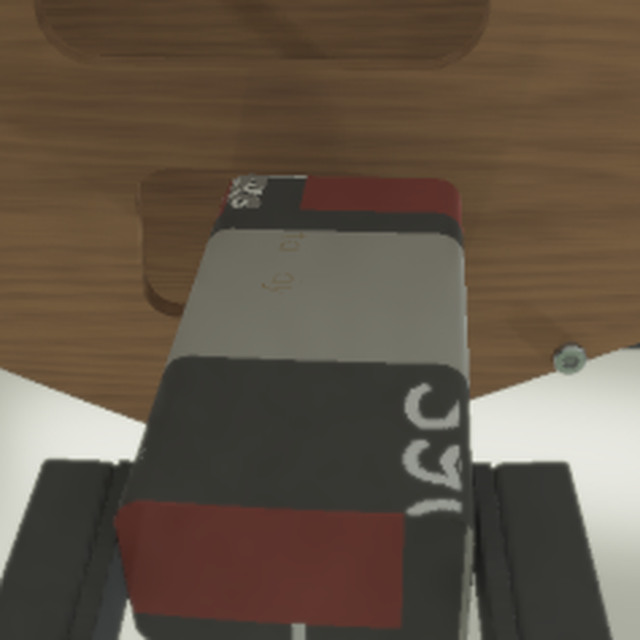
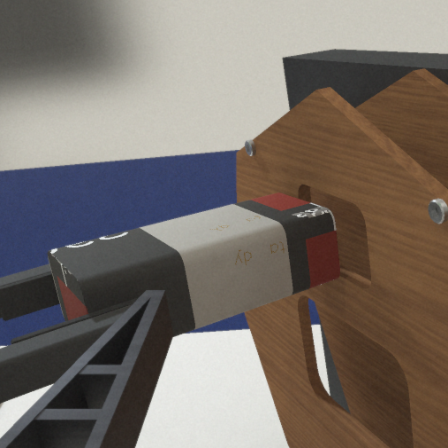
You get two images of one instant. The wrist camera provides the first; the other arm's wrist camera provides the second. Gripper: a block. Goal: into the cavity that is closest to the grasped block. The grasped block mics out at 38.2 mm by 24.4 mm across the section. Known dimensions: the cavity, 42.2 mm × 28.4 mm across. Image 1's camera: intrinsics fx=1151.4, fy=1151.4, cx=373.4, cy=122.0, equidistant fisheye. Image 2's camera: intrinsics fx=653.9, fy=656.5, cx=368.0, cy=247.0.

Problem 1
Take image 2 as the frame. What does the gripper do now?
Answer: Tilt the block's tail end 4° farther from the camera, pivoting on its tip. Move the block 2.8 mm down in the image and 13.6 mm closer to the camera. Then guide it straight in.
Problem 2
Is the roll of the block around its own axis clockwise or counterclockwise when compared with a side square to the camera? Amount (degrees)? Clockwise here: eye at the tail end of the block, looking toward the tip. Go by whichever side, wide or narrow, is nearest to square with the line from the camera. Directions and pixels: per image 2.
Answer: Clockwise, 21°
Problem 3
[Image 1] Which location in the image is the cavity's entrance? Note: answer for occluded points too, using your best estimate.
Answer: (262, 247)
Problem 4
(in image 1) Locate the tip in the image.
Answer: (343, 242)
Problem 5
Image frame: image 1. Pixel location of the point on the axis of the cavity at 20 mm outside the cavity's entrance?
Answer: (252, 309)
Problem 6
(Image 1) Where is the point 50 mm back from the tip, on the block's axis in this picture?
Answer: (316, 435)
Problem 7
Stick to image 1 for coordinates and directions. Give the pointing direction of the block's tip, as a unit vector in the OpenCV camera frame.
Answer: [0.05, -0.40, 0.91]
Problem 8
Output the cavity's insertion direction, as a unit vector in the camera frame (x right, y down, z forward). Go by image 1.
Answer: [-0.01, -0.37, 0.93]
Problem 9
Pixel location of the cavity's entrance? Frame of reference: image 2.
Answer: (332, 234)
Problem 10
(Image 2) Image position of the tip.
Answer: (306, 234)
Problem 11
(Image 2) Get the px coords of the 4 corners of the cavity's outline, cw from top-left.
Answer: (296, 181), (363, 207), (373, 294), (306, 257)
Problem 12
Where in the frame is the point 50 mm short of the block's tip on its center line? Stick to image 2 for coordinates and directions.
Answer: (166, 276)
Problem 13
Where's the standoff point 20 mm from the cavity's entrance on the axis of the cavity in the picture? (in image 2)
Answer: (278, 252)
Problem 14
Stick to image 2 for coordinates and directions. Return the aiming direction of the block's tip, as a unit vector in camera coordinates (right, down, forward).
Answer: [0.79, -0.26, 0.55]
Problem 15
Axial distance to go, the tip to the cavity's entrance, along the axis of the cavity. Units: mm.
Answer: 2.6 mm
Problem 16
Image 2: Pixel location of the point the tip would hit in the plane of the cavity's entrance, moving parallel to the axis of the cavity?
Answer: (313, 232)
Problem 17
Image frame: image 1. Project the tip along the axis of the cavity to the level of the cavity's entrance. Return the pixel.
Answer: (343, 235)
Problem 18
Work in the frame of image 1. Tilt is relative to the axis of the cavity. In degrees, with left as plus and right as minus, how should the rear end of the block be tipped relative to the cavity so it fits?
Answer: -3°
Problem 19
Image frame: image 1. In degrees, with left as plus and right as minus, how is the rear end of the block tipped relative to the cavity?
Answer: +3°
